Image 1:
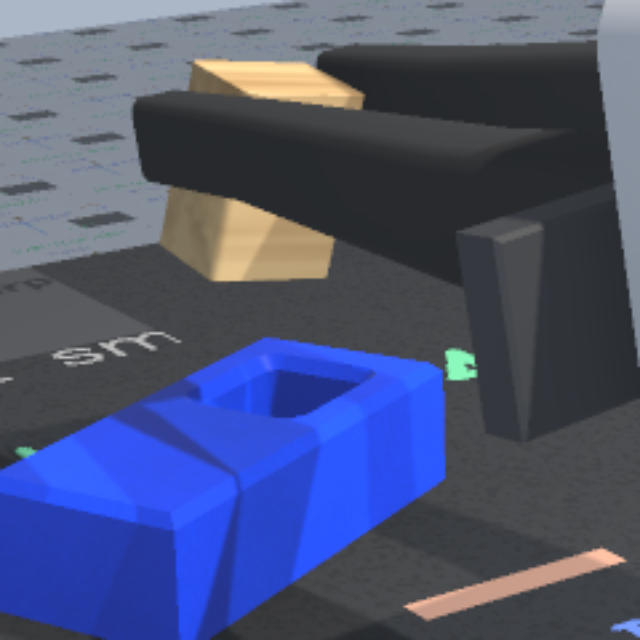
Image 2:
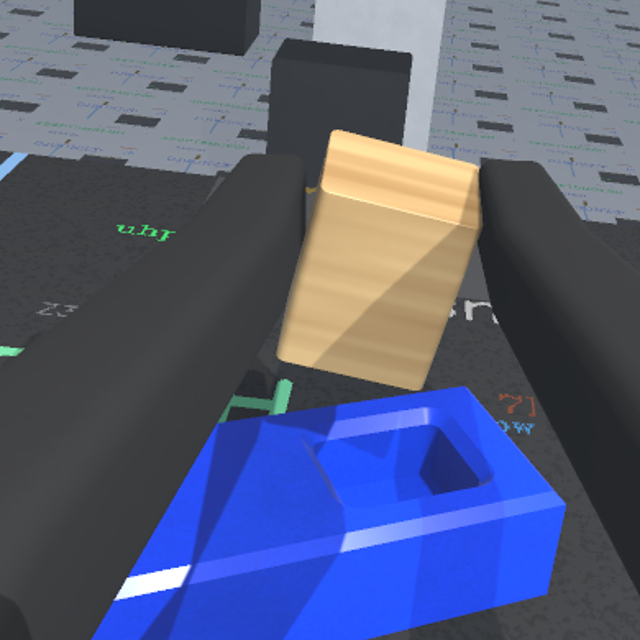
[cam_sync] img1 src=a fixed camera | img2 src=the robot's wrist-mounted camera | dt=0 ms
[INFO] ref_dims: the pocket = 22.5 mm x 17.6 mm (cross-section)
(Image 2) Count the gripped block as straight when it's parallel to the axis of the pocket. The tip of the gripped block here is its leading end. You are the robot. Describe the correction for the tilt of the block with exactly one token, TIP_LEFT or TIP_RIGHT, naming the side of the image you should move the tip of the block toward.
TIP_RIGHT
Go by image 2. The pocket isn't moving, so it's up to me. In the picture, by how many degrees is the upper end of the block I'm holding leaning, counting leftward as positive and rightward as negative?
-9°
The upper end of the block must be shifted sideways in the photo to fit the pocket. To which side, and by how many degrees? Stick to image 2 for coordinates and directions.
Left, 9°
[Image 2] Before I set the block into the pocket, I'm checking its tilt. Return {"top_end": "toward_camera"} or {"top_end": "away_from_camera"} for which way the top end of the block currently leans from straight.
{"top_end": "toward_camera"}
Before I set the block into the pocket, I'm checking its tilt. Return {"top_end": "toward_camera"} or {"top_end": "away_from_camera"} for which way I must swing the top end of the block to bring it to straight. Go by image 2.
{"top_end": "away_from_camera"}
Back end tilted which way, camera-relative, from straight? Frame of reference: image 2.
Toward the camera.
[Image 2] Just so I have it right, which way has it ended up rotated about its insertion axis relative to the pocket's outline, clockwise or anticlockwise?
Clockwise
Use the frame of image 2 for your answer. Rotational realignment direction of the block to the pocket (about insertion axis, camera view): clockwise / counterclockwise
counterclockwise
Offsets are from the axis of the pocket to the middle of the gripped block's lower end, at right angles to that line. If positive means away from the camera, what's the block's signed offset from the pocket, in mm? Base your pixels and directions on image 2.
-5 mm
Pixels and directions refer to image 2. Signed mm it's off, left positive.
8 mm
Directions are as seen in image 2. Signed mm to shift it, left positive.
-8 mm
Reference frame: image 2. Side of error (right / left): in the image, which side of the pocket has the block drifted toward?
Left
